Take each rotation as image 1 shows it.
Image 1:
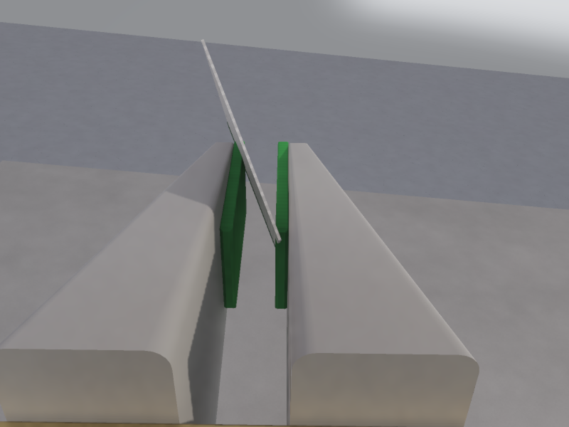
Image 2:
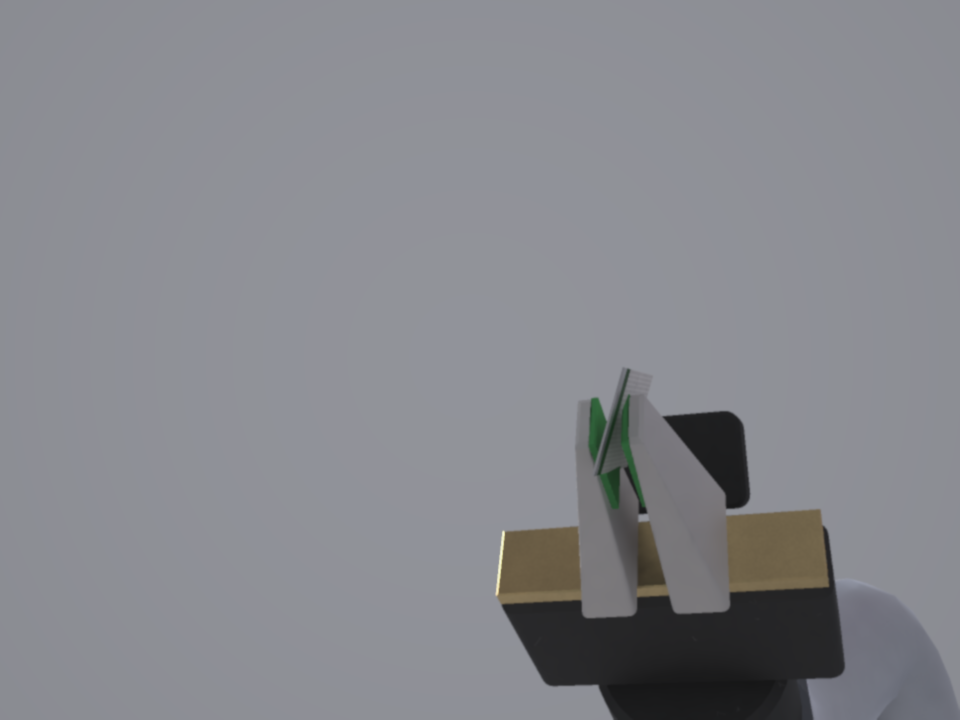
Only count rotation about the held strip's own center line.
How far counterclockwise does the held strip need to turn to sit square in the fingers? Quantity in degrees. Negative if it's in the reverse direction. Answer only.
-22
